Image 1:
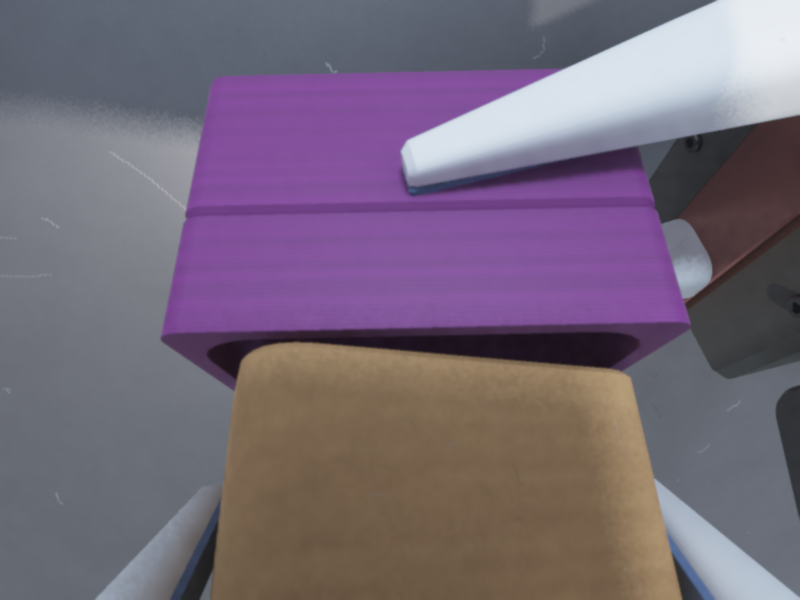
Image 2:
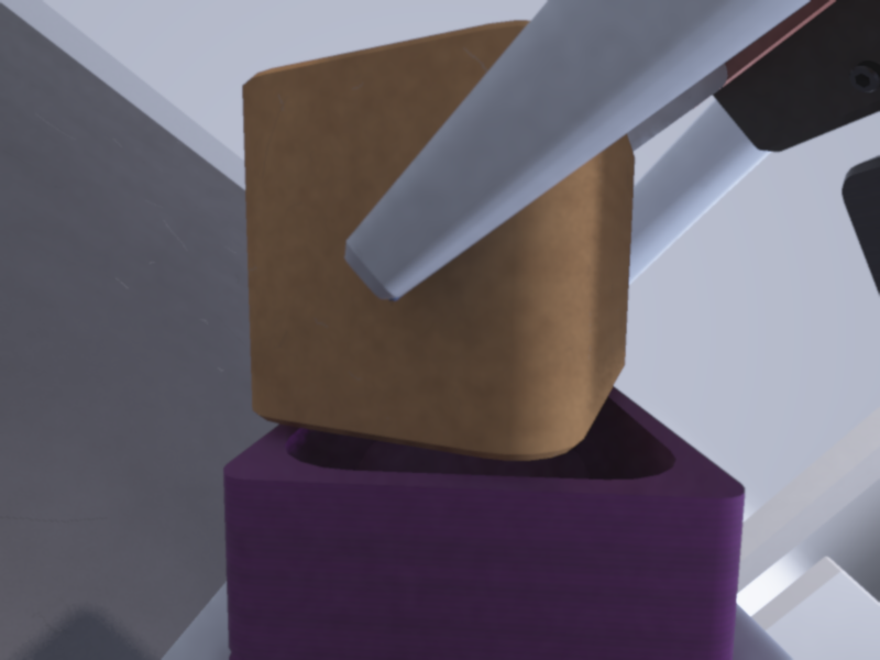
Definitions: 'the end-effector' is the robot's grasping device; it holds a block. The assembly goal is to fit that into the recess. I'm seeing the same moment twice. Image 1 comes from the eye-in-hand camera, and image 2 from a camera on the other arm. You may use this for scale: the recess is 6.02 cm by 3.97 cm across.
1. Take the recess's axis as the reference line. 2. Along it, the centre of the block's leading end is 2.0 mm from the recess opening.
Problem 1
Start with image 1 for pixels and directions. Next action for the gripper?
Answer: Roll the block 21° anticlockwise, as seen from its tail end. Then guide it straight in.
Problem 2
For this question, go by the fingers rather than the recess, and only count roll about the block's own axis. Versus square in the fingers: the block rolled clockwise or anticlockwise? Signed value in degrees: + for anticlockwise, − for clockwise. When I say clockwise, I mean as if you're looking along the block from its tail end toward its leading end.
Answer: -21
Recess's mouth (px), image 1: (420, 376)
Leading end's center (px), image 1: (424, 388)
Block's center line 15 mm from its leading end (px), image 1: (429, 488)
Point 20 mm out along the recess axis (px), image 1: (425, 510)
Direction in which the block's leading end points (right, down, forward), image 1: [-0.03, -0.92, 0.40]
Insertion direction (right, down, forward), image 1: [-0.02, -0.91, 0.41]
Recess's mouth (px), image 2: (474, 396)
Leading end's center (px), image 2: (475, 383)
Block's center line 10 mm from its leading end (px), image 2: (476, 314)
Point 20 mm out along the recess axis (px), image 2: (477, 258)
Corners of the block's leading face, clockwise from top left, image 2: (233, 416), (443, 349), (623, 363), (558, 470)
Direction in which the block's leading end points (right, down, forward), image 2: [-0.01, 0.99, 0.11]
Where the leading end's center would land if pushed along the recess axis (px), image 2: (475, 397)
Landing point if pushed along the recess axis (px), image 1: (424, 376)
